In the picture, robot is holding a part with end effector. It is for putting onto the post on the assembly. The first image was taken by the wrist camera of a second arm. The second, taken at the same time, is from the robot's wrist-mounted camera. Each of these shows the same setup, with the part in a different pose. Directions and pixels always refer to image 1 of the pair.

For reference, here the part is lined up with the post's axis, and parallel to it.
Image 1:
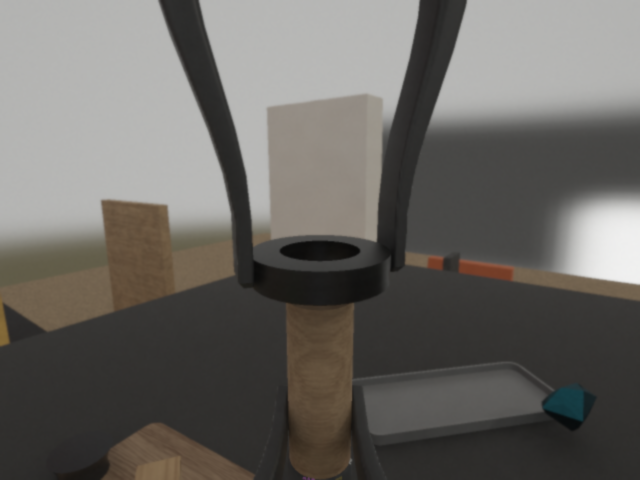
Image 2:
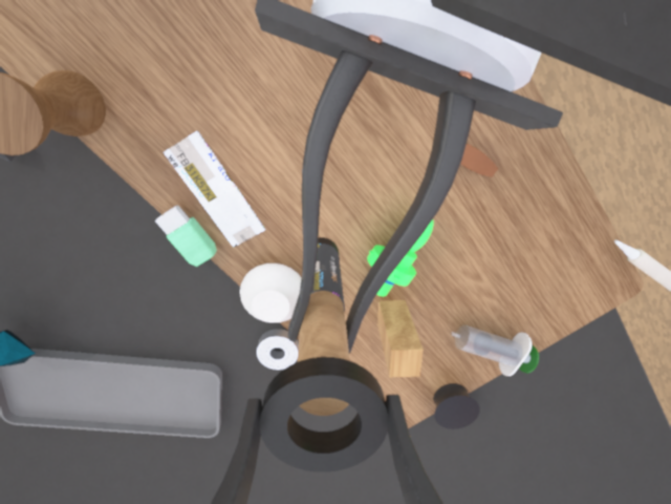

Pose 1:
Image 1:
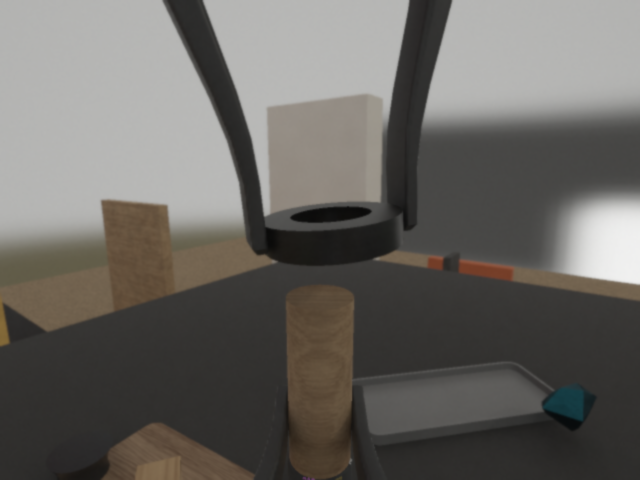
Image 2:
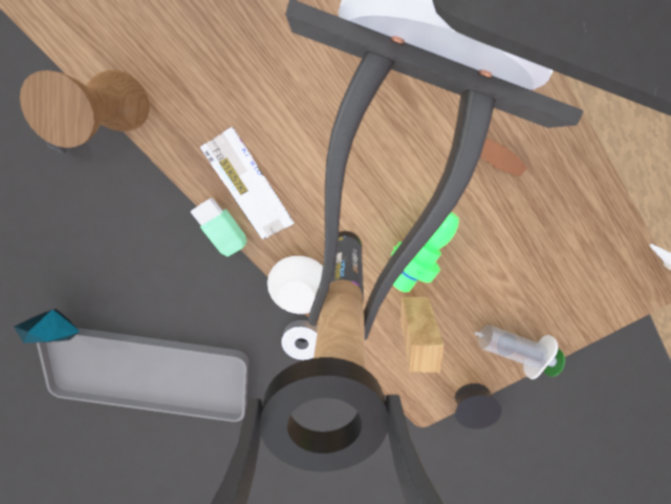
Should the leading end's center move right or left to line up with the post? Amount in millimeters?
left, 3.7 mm
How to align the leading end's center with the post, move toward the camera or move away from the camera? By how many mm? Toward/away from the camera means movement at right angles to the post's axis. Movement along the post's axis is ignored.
toward, 1.7 mm
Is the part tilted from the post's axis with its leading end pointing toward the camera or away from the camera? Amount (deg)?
away, 1.4°
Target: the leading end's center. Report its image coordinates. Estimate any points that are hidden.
(333, 243)
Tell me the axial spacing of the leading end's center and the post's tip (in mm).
15.4 mm

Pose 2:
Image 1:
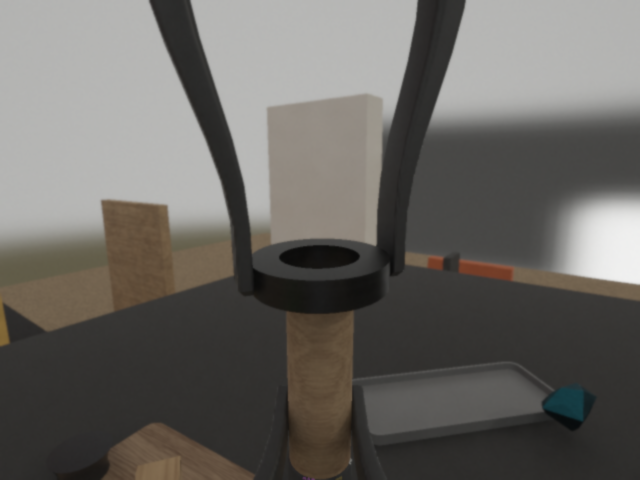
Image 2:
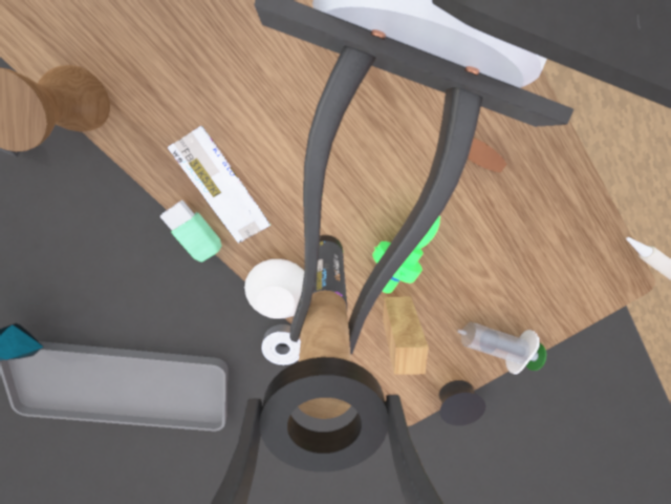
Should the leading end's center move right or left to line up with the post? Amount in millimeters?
0.0 mm
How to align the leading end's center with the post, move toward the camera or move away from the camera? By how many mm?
toward, 0.1 mm
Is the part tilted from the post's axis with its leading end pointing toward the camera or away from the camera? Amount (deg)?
away, 1.4°
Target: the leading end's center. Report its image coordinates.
(319, 284)
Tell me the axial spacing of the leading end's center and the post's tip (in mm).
3.6 mm

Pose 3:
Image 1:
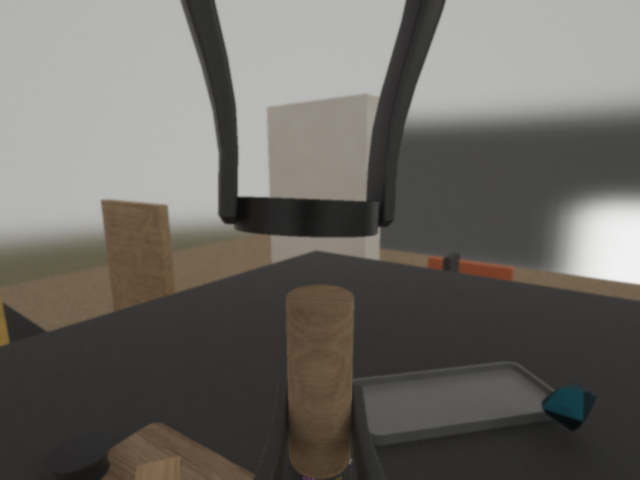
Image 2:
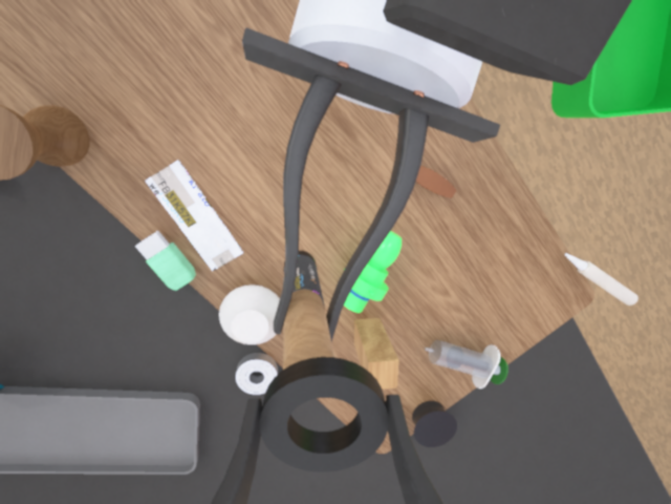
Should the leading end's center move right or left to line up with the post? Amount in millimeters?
right, 3.8 mm
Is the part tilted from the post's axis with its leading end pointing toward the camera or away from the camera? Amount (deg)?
toward, 7.3°
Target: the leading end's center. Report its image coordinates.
(306, 230)
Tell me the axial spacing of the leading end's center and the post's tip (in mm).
19.6 mm
